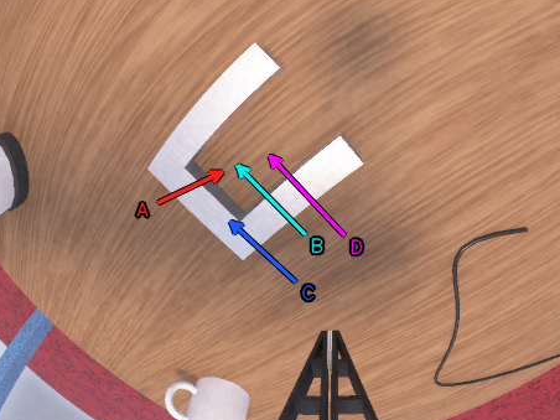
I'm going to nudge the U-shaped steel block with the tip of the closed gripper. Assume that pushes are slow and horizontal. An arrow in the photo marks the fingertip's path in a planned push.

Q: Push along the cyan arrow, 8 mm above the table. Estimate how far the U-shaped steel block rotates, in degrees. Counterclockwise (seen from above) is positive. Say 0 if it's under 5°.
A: 0
